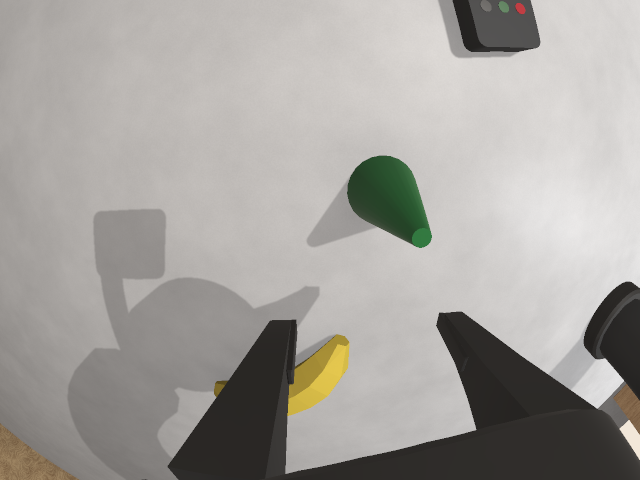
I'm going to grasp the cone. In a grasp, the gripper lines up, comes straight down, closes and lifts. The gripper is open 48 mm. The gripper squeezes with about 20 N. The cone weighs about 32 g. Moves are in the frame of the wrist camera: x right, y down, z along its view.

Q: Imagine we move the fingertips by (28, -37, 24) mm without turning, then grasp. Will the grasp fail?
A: No.

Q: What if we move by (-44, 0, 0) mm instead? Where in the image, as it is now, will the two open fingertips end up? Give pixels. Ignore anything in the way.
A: (174, 319) and (309, 322)

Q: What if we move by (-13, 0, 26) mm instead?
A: (269, 307) and (384, 305)
